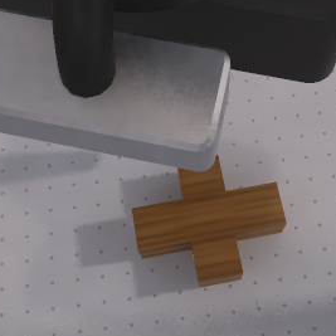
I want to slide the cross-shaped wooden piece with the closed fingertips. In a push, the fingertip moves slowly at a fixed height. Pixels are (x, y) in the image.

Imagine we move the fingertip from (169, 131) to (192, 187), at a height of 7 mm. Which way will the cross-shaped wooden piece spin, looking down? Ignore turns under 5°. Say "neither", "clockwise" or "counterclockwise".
neither
